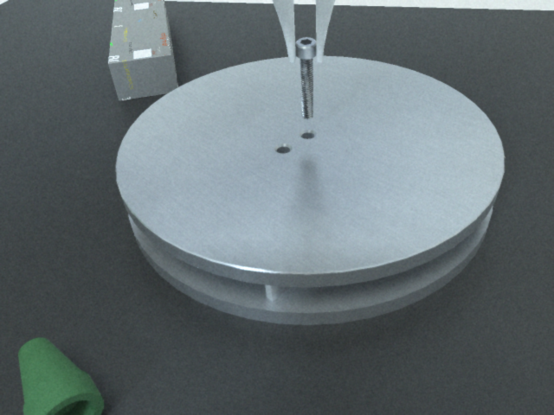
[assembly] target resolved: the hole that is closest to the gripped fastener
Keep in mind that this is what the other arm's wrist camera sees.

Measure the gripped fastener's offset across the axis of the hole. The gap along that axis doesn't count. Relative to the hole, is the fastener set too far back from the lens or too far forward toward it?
Too far forward toward the lens, 4 mm.

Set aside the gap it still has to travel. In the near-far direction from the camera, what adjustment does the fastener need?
Move it farther from the camera.

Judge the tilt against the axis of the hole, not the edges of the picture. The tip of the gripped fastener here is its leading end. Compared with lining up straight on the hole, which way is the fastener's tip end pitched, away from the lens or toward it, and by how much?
Away from the lens, 6.2°

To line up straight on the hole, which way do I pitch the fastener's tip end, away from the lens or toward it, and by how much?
Toward the lens, 6.2°

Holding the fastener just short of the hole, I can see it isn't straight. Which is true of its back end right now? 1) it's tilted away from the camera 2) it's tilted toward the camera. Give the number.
2
